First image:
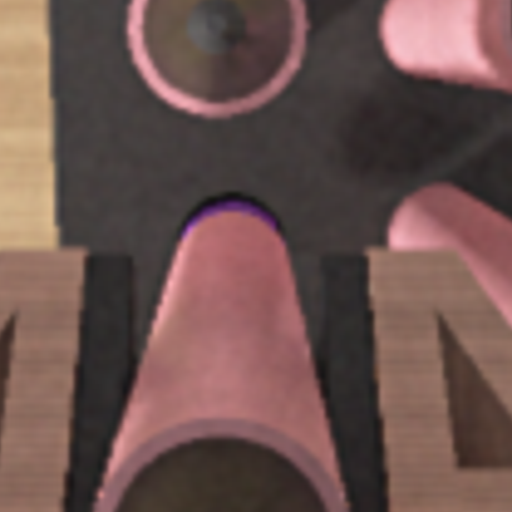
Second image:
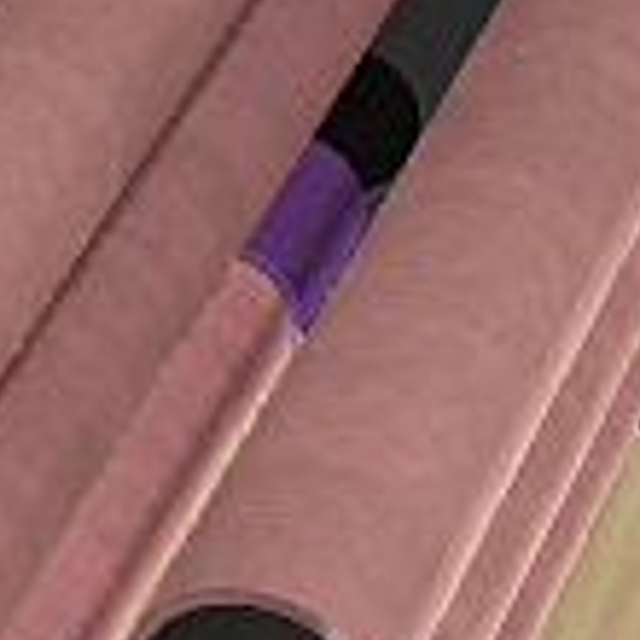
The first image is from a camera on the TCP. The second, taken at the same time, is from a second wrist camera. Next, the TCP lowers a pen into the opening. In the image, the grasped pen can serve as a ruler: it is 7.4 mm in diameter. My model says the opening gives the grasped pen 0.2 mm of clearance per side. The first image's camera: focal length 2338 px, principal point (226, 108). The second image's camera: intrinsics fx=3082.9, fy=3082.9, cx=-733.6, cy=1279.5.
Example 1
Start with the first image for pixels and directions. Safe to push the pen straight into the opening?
Yes. It's lined up and straight, so guide it straight in.
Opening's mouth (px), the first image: (231, 246)
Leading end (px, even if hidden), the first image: (232, 254)
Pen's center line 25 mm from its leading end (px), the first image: (231, 290)
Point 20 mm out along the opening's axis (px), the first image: (231, 273)
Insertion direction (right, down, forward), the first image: [0.00, -0.03, 1.00]
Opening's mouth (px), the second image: (338, 120)
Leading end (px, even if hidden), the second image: (294, 192)
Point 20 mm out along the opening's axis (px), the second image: (192, 359)
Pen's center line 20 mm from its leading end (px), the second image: (139, 442)
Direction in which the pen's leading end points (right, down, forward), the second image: [0.50, -0.72, 0.47]
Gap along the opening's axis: 6.4 mm
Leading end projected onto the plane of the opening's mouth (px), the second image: (339, 119)
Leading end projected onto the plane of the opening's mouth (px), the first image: (232, 246)
